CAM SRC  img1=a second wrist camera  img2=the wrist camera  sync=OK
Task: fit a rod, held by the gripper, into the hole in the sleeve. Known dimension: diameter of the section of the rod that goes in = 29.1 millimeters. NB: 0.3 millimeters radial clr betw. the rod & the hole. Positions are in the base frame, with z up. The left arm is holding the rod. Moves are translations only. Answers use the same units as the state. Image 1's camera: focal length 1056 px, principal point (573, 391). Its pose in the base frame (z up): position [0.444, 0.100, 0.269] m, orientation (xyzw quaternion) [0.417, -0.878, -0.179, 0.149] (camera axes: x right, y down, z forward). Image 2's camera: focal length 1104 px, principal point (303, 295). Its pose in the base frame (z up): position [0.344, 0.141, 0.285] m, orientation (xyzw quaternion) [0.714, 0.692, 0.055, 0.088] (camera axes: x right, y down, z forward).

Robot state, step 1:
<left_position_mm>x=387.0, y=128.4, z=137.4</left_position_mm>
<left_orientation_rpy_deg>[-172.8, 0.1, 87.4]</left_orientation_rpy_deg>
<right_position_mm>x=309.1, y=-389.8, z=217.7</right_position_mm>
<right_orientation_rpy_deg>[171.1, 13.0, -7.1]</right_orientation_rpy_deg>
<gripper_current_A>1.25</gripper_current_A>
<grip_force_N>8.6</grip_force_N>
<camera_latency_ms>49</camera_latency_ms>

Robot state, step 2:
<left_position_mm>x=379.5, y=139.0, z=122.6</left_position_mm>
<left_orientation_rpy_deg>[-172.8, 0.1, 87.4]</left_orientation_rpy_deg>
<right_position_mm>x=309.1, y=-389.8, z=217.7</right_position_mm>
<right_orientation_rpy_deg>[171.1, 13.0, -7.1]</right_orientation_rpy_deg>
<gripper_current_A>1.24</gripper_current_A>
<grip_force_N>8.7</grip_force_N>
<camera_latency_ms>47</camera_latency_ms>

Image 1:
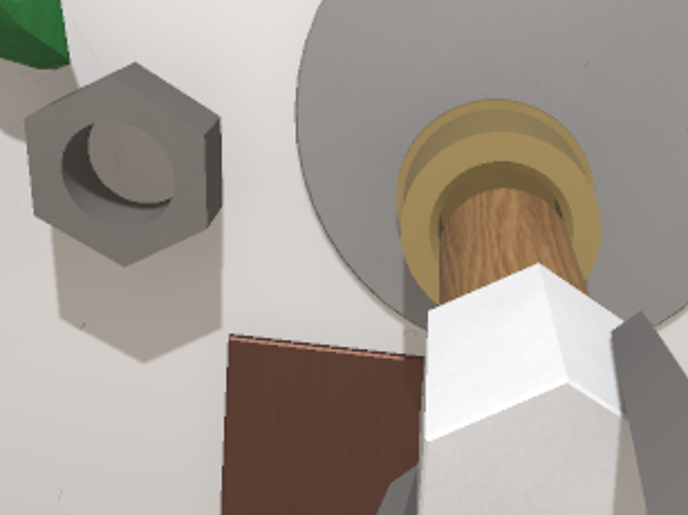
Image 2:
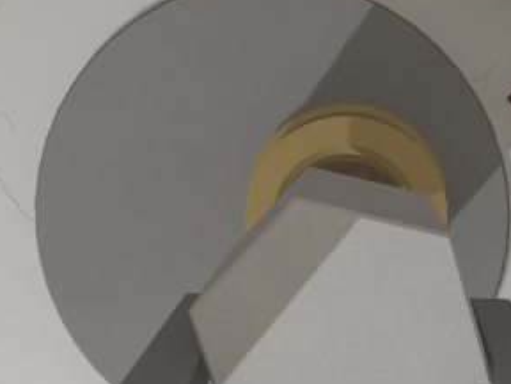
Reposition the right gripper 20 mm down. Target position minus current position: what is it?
x=0.0, y=0.0, z=-20.0
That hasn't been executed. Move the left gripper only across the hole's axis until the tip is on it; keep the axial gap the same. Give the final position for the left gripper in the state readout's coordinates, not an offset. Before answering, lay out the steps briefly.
Now at x=379.5, y=139.0, z=122.6
Move by x=0.1, y=0.0, z=0.0
x: 379.5 + 0.1 = 379.6
y: 139.0 + 0.0 = 139.0
z: 122.6 + 0.0 = 122.6
So: x=379.6, y=139.0, z=122.6
